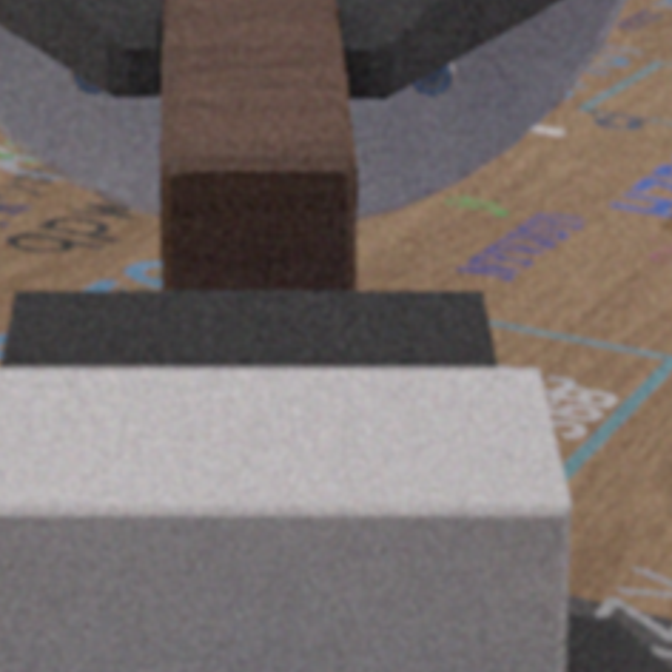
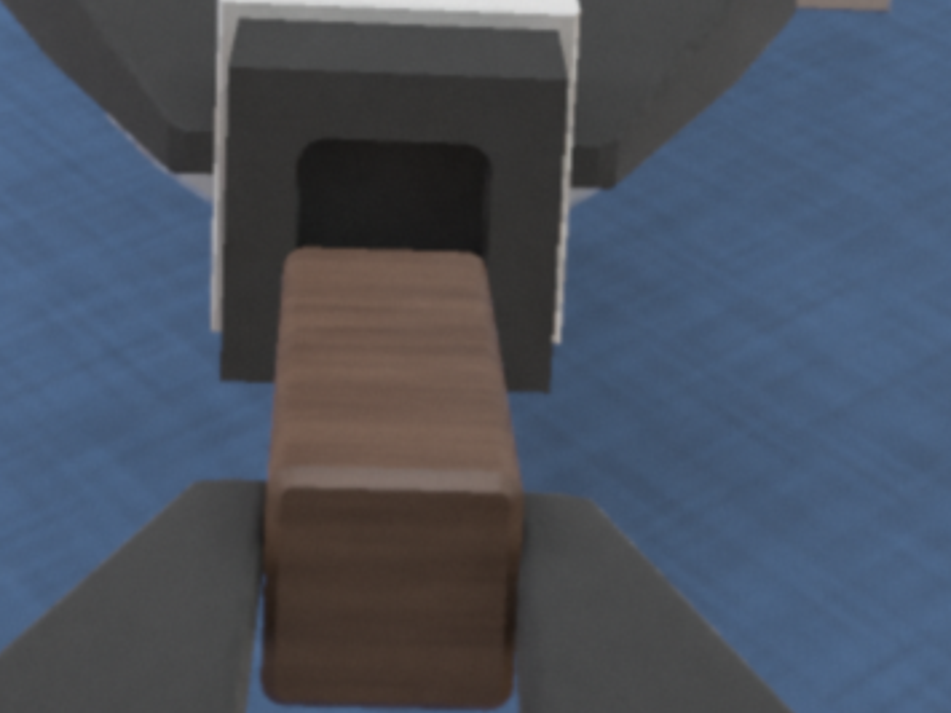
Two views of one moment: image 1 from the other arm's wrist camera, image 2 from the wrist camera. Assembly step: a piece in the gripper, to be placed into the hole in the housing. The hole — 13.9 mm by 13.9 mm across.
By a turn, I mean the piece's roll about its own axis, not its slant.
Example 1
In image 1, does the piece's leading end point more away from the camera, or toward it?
toward
